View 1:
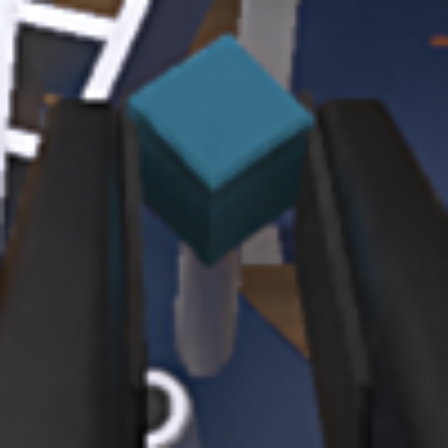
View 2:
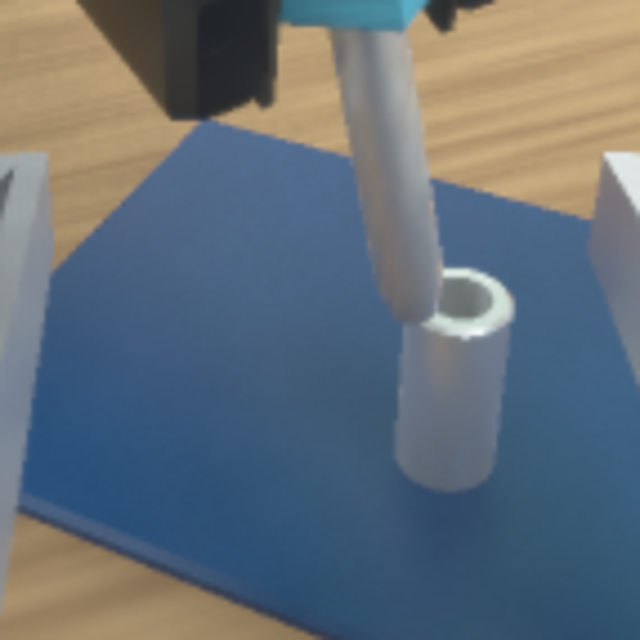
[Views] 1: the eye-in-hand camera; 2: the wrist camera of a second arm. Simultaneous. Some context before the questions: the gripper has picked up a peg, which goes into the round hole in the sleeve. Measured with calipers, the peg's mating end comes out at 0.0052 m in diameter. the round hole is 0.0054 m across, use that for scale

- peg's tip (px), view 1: [203, 359]
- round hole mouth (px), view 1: [144, 408]
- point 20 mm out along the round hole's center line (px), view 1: [110, 274]
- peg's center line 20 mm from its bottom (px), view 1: [211, 238]
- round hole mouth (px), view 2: [459, 298]
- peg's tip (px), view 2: [414, 309]
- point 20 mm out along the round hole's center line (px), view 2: [479, 81]
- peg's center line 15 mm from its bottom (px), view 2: [387, 145]
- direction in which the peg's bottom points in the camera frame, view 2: [0.21, 0.82, 0.54]
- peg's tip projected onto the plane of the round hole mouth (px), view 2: [412, 338]
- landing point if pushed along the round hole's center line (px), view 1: [207, 377]

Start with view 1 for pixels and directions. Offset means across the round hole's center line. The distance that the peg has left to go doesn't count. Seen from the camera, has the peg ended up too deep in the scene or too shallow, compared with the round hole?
Too deep

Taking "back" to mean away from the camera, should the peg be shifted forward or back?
forward

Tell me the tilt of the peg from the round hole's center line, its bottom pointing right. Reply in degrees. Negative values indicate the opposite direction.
-8

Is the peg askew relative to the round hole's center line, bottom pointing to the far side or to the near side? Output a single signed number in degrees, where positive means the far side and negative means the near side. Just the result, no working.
+7

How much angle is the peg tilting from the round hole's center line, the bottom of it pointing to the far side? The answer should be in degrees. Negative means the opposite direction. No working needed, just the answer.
+7

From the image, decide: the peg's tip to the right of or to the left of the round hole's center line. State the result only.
right
